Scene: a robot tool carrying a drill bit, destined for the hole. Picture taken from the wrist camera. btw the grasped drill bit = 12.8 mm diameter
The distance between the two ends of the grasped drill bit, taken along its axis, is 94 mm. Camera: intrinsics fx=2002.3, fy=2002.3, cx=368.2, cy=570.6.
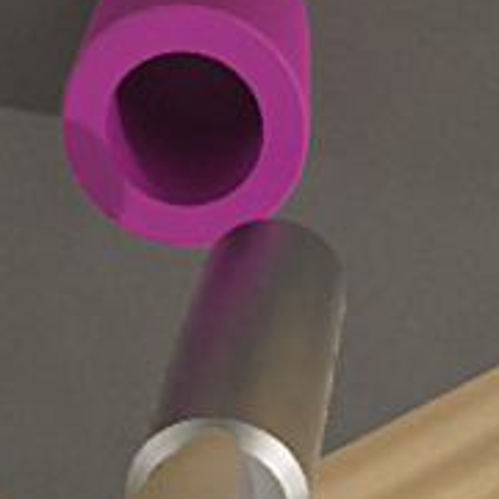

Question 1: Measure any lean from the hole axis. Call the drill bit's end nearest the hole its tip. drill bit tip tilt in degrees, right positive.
4

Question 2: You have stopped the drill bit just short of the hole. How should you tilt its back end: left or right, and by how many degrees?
Right, 4°

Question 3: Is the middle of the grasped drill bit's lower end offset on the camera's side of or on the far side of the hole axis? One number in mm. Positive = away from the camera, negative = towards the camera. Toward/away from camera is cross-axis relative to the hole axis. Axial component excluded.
7.9
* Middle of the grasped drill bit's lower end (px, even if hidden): (274, 283)
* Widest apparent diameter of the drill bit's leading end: 118 px
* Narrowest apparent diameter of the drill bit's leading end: 109 px
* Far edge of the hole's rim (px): (177, 205)
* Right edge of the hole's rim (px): (263, 140)
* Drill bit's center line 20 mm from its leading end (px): (249, 377)
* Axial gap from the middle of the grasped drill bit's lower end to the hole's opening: 14.8 mm
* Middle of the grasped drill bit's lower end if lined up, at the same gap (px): (174, 183)
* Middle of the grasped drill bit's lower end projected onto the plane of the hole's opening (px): (277, 225)
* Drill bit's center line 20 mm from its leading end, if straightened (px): (269, 377)
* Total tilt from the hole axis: 4°
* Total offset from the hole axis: 12.2 mm
